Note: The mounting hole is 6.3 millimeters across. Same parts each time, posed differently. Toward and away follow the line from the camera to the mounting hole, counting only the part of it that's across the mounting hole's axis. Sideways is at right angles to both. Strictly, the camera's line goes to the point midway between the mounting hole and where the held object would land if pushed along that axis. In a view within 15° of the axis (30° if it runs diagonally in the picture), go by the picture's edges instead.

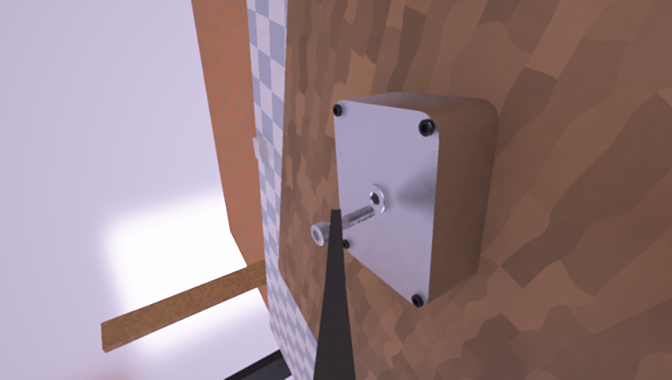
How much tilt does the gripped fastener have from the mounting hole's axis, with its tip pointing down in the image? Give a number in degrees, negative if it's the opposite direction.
-3
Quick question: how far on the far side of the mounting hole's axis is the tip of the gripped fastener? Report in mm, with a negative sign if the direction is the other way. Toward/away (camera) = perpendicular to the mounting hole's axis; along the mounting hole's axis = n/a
-6
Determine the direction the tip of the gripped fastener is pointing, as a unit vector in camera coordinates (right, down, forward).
[0.81, -0.31, 0.50]

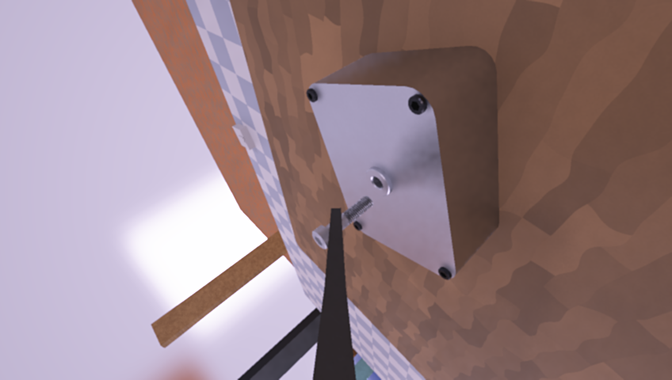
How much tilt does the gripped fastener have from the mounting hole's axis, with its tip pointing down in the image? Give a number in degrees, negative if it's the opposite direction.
0
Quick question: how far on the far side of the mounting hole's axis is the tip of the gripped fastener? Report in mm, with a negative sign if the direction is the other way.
4
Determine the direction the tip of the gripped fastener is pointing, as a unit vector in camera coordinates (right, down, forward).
[0.74, -0.54, 0.40]

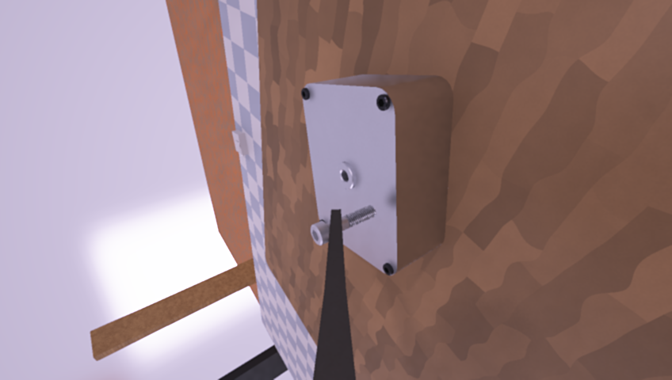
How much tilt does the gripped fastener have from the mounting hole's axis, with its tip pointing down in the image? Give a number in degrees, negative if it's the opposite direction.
1
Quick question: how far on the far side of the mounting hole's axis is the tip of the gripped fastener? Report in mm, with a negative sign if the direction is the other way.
-18
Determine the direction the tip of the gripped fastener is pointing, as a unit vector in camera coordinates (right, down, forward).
[0.83, -0.31, 0.46]

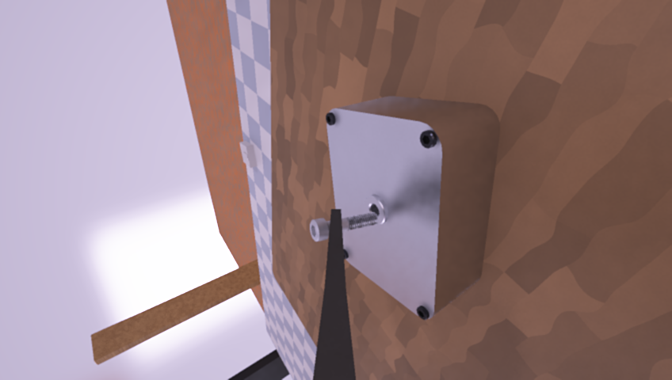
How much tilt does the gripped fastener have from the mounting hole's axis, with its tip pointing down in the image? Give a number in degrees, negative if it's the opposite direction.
12
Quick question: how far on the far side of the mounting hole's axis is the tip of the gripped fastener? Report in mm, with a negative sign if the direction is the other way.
-3
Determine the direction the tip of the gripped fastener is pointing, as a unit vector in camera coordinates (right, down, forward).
[0.89, -0.13, 0.43]

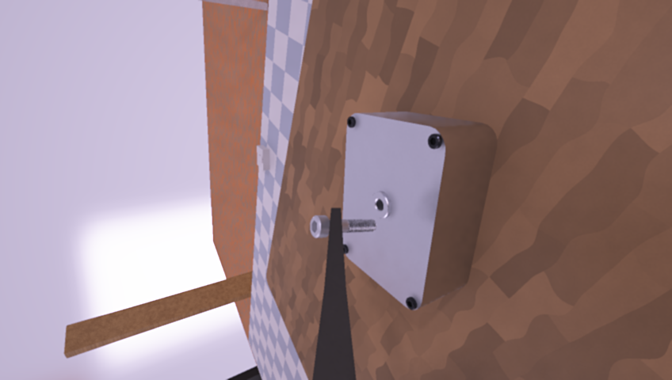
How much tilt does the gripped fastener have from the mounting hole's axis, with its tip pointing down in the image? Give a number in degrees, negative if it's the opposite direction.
11
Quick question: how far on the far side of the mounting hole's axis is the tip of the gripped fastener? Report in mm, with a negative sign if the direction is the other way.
-13
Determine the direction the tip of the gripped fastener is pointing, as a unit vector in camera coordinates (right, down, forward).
[0.86, 0.04, 0.51]

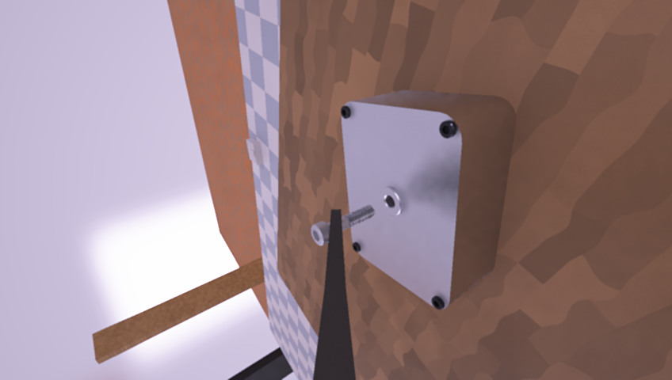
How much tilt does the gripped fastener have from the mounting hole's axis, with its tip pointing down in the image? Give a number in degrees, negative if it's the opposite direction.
0
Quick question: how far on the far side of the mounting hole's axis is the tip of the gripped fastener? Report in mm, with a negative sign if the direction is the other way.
0
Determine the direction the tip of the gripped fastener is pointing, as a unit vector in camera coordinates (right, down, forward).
[0.81, -0.31, 0.50]

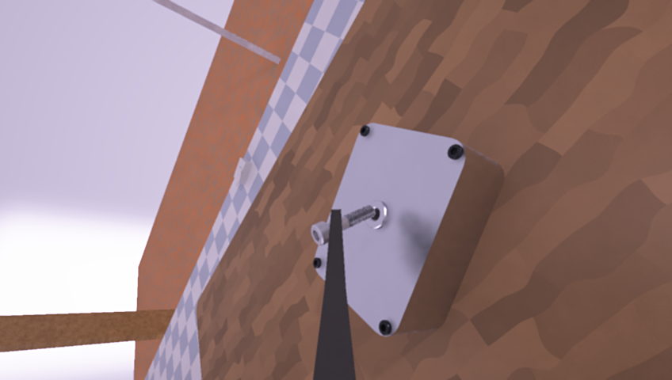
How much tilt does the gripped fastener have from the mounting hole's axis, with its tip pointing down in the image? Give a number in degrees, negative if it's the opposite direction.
-30
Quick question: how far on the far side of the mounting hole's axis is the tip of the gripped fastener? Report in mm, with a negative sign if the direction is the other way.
-8
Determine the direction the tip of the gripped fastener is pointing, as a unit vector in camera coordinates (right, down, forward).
[0.81, -0.31, 0.50]

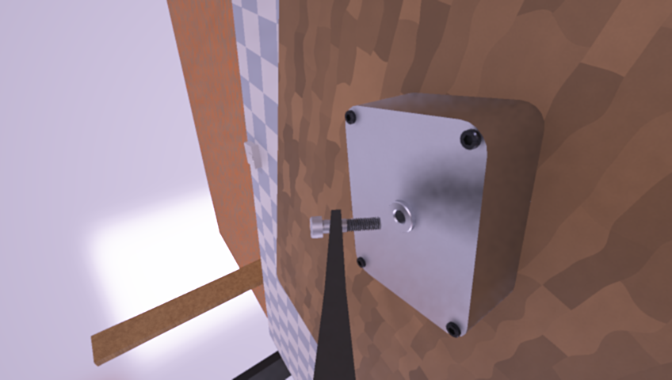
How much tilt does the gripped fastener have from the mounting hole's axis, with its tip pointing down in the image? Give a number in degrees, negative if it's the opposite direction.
22
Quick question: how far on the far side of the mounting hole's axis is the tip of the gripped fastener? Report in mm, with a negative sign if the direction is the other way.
5
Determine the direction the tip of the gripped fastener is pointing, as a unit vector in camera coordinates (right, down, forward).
[0.99, -0.05, 0.12]
